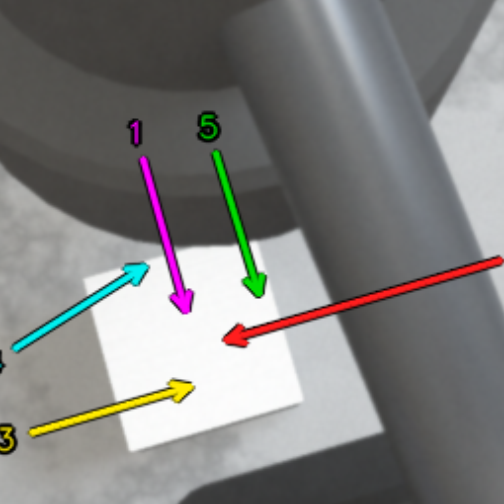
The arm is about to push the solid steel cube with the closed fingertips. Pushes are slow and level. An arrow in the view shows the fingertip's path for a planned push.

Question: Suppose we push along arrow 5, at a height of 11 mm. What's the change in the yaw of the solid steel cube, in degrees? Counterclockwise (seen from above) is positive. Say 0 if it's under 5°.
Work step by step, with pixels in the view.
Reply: The push goes from (215, 153) to (258, 293).
In the view, it goes mostly down.
The center of mass is at (195, 346).
The push's line passes right of the center of mass.
Pushing down, right of the center of mass, turns it clockwise.
Answer: -18
